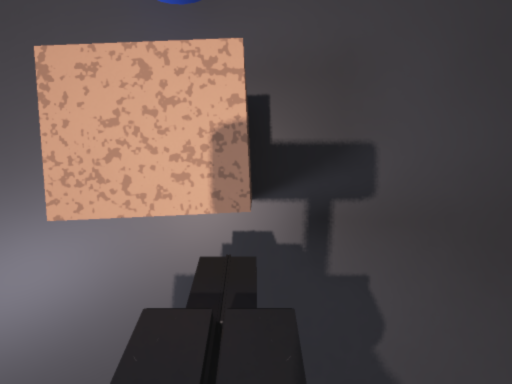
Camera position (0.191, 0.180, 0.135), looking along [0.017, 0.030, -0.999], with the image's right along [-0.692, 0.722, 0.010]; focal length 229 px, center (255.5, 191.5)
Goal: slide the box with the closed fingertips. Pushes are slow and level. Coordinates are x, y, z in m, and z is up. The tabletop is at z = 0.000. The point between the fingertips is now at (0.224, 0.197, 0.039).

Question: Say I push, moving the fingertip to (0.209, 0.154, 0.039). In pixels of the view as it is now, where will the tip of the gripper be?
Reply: (180, 172)

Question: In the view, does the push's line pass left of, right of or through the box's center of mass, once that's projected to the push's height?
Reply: Through it

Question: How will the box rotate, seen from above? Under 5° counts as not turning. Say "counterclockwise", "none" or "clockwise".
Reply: none
